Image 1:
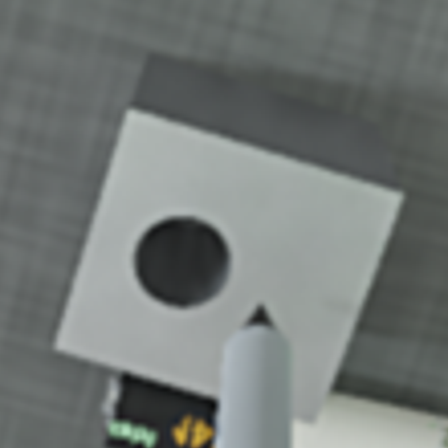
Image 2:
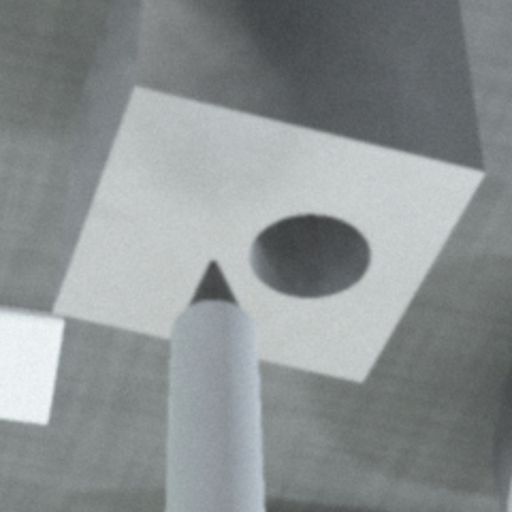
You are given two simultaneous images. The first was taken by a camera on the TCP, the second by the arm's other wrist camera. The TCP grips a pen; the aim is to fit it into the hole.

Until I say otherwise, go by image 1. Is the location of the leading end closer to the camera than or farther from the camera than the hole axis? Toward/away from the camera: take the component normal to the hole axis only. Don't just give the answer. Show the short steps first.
Image 1: leading end at [260, 306], hole at [182, 262]
Image 2: leading end at [213, 262], hole at [310, 257]
Let g be the gap along the axis, d the offset away from image 1's camera, and s the offset to the right in image 1
s ≈ 11.2 mm
In image 1 it looks 4.6 mm out along the axis: 0.35 g + 0.93 d - 0.08 s = 4.6
In image 2 it looks 0.4 mm out along the axis: 0.72 g - 0.69 d - 0.07 s = 0.4
Solving: g = 5.4 mm, d = 3.9 mm
So: Farther
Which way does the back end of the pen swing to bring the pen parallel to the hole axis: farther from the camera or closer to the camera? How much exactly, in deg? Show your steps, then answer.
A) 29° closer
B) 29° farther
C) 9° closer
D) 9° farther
Leading end at [260, 306]
30 mm back along its center line: [255, 435]
If it were straight, that would be at [261, 401]
The difference has a component of 35.3 px farther from the camera
At about 7.54 px/mm, that's 35.3 / 7.54 = 4.7 mm
Its back end leans asin(4.7 / 30) = 9° that way, so its leading end points closer to the camera
So: C
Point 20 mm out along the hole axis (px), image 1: [175, 316]
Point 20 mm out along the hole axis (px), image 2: [314, 393]
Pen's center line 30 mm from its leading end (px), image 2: [214, 452]
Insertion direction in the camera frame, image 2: [0.06, -0.67, 0.74]
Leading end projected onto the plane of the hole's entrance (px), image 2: [214, 228]
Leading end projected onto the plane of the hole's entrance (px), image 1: [260, 292]
